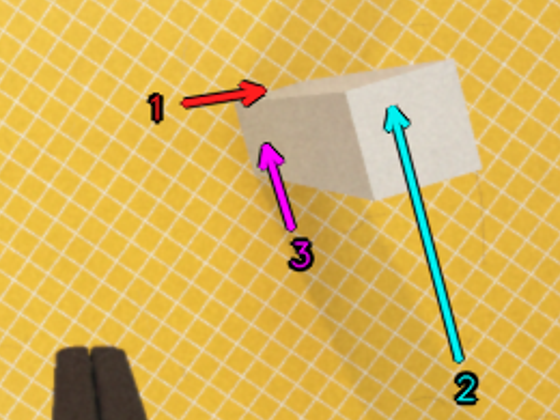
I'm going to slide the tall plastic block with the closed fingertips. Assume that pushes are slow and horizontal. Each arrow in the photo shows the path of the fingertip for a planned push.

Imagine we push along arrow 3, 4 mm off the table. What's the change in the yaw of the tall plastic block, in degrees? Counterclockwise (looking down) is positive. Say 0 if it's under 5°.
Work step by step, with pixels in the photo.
The push goes from [291, 227] to [266, 147].
In the photo, it goes mostly up.
The center of mass is at [332, 128]. Projected to the push's height, it's at [282, 127].
The push's line passes left of the center of mass.
Pushing up, left of the center of mass, turns it clockwise.
Answer: -23
